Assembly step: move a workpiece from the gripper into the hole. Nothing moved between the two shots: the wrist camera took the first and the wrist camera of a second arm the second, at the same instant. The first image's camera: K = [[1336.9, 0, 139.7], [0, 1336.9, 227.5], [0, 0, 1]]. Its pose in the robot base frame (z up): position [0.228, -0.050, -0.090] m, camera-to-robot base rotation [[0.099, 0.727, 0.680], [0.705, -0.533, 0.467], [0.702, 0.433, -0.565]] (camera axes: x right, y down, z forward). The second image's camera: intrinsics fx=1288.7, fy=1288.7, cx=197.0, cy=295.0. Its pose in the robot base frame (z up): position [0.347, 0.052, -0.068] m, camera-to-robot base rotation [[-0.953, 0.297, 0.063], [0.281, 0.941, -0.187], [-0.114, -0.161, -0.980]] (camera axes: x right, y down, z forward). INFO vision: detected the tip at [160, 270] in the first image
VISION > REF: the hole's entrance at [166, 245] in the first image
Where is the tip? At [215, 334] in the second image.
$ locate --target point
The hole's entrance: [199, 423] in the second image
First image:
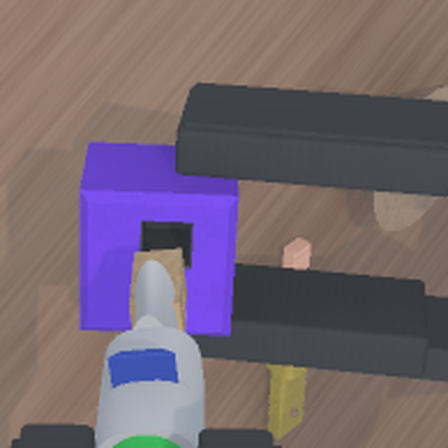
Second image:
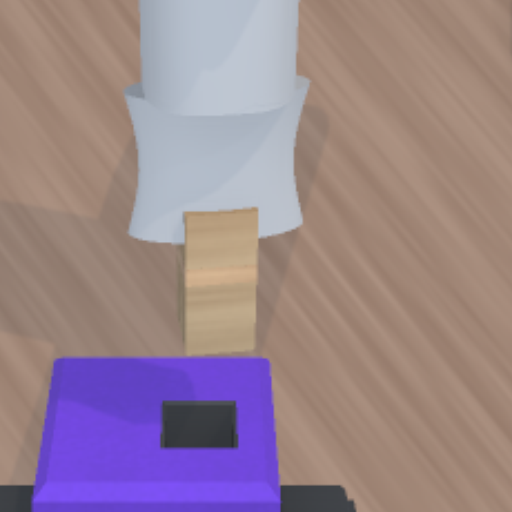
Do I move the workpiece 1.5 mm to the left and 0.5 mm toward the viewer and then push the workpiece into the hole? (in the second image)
No. Twist the workpiece 8° clockwise, as seen from its back end. Then make that move, and guide it straight in.
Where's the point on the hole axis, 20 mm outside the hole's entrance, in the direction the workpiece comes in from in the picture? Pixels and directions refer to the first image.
[162, 317]
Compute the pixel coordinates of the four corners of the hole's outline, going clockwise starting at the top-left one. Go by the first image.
[143, 223], [190, 224], [188, 266], [142, 264]
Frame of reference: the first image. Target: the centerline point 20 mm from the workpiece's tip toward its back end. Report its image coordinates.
[156, 349]
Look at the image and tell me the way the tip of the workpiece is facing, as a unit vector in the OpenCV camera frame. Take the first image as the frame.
[0.04, -0.45, 0.89]
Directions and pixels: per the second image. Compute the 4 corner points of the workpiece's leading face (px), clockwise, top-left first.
[177, 318], [242, 313], [254, 351], [186, 357]
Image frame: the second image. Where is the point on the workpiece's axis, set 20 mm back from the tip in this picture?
[216, 142]
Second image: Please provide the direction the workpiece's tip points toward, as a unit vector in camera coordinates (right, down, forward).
[0.00, 0.84, 0.55]
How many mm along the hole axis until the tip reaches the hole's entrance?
10.2 mm
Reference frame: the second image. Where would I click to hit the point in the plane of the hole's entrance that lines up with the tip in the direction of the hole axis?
[214, 420]
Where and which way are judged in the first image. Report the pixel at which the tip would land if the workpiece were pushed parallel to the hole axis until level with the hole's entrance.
[162, 235]
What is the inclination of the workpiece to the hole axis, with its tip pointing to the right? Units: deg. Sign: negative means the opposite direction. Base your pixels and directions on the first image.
0
